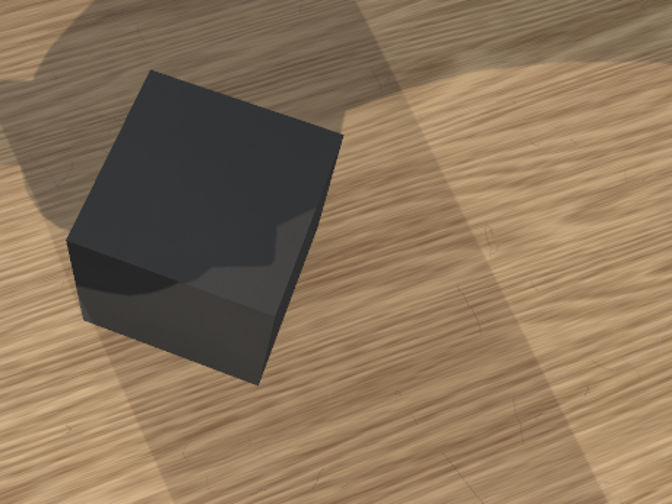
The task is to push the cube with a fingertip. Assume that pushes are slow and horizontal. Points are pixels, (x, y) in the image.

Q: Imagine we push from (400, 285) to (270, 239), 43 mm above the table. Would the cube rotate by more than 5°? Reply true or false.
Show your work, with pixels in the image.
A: In the image, it goes mostly left.
The center of mass is at (206, 232). Projected to the push's height, it's at (207, 216).
The push's line passes through the center of mass.
Pushing left, through the center of mass, slides it with almost no turn.
Answer: false
